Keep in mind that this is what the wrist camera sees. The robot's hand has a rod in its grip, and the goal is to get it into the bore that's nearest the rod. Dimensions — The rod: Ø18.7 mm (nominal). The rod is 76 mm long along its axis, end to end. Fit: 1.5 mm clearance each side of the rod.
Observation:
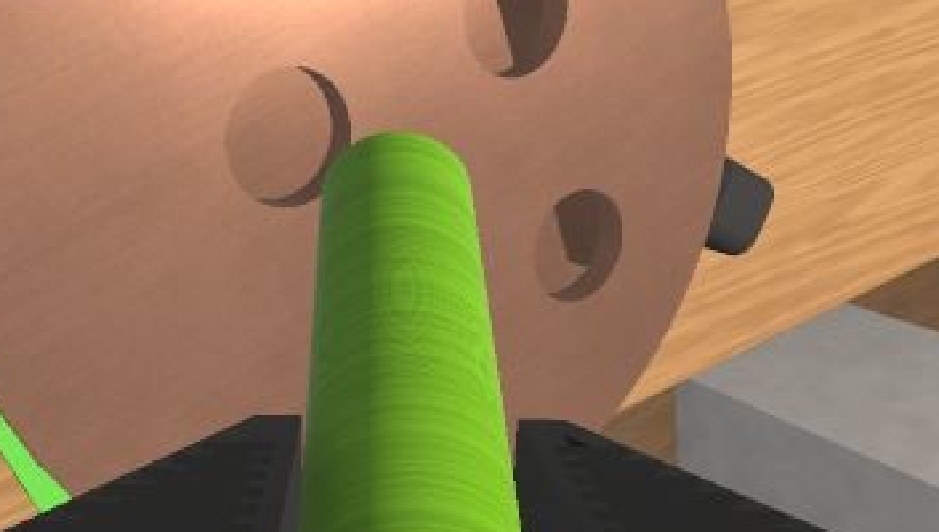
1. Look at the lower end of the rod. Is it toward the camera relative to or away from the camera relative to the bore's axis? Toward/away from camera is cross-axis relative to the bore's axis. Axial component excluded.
toward
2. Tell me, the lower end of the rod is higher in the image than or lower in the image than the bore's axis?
lower
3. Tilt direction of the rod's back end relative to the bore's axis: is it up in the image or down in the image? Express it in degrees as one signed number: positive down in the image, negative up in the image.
26.8
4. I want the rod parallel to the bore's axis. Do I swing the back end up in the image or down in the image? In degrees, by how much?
up, 26.8 degrees
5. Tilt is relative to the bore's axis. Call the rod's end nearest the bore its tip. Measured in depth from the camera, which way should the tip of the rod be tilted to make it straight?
Toward the camera
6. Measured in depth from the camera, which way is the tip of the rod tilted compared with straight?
Away from the camera
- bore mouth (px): (290, 138)
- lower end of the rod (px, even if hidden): (396, 192)
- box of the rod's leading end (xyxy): [336, 138, 455, 243]
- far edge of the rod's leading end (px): (445, 220)
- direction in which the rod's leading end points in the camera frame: [0.00, -0.61, 0.79]
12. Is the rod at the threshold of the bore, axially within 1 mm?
no
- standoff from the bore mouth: 37.3 mm
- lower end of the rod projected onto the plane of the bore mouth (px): (265, 145)
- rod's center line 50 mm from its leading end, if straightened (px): (692, 299)
